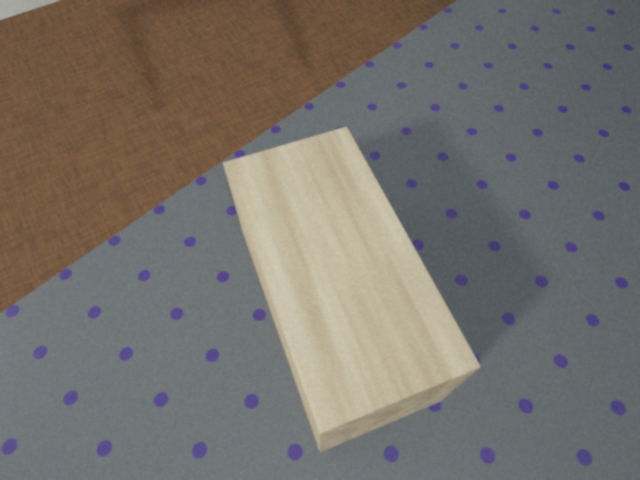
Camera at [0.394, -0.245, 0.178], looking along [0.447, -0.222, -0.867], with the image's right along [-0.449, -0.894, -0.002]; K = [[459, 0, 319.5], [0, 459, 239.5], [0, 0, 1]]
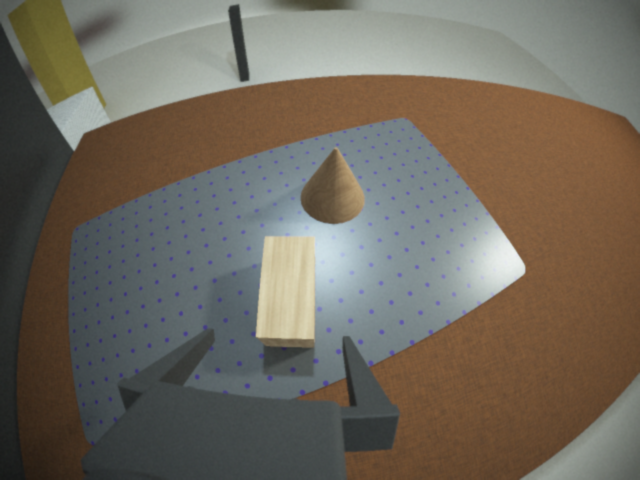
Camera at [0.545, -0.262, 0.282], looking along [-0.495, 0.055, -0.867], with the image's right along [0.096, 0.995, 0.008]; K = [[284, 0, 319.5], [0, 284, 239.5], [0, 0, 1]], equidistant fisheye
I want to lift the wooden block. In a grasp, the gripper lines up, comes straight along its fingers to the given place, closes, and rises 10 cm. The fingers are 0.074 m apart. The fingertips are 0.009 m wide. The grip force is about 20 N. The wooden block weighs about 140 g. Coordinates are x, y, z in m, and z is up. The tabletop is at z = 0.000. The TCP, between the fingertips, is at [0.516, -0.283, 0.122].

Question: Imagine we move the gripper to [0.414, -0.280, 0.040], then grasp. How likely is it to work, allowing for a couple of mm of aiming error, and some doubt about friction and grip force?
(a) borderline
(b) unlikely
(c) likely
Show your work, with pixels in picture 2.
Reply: Open fingertips: [249, 247] and [325, 249]
Their height above the table: 0.040 m
Way in: clear.
The fingers overlap it by 0.014 m from their tips.
Width at the pads: 0.048 m
Once gripped, the pads press on it head-on.
Weight: about 140 g
Center of mass: [289, 293]
The pads can hold that.
Answer: c

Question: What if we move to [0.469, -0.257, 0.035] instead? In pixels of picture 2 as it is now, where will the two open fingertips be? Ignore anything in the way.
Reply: [274, 301] and [356, 303]

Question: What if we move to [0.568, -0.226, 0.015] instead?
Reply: [319, 408] and [400, 405]
